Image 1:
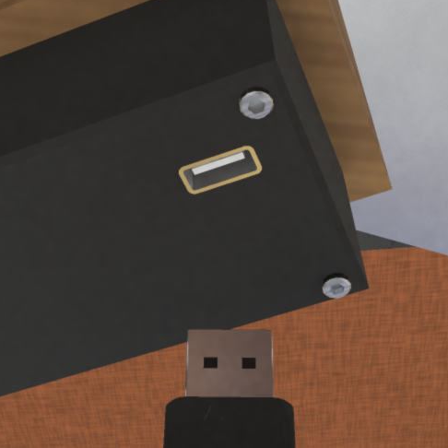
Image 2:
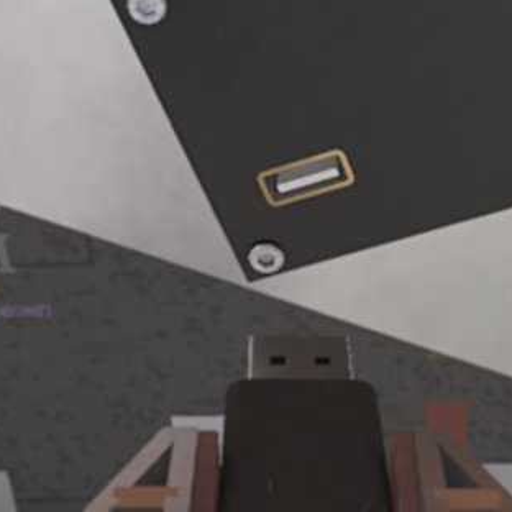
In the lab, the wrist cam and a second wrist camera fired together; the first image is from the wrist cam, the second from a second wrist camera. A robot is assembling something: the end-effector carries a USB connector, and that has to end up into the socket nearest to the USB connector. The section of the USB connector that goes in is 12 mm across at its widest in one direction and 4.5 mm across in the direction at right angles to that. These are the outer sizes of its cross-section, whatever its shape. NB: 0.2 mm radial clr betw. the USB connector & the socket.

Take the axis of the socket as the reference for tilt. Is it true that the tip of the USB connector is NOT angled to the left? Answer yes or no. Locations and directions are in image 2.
no

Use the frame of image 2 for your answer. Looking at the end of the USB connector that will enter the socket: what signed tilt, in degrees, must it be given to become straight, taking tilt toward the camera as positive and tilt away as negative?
9°

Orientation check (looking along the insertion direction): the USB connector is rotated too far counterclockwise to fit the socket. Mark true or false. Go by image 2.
False
